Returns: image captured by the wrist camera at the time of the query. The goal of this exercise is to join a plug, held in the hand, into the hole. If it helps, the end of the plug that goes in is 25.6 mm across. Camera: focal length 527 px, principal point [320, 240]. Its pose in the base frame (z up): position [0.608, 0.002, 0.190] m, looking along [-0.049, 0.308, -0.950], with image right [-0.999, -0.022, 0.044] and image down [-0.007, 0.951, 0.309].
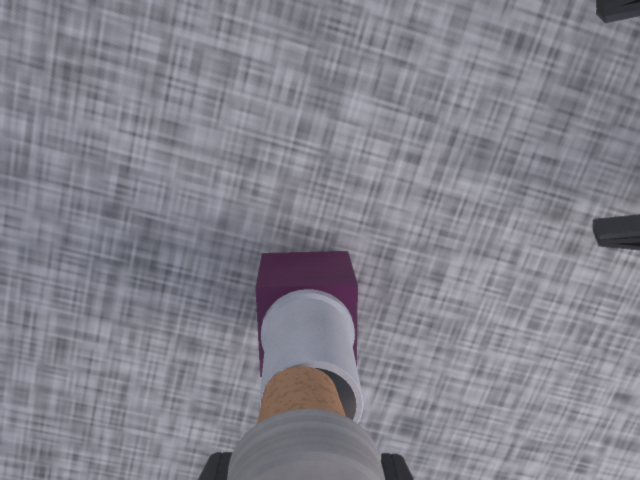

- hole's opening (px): [311, 407]
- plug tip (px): [300, 397]
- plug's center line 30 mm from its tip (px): [305, 478]
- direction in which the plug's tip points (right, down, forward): [-0.08, -0.34, 0.94]
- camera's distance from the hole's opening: 16.0 cm
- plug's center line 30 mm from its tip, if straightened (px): [301, 474]
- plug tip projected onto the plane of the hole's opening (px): [300, 396]
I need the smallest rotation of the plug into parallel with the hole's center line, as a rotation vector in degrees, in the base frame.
[2, 2, 0]
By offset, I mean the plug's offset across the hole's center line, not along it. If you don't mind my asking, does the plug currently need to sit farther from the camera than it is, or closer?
farther
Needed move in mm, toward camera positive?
-3.8 mm
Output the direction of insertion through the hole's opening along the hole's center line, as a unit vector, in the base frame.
[0.00, 0.00, -1.00]
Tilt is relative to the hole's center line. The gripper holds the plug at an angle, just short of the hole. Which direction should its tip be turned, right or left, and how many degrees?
Right, 2 degrees
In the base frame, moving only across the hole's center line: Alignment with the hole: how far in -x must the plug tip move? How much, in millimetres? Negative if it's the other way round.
3.3
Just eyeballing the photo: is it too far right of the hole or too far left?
It's too far left.
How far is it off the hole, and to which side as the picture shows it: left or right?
3.2 mm to the left
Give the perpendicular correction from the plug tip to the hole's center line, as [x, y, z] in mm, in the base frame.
[-3.3, 3.7, 0.0]
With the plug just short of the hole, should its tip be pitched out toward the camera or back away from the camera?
Back away from the camera
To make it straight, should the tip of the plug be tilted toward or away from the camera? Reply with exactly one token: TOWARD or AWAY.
AWAY
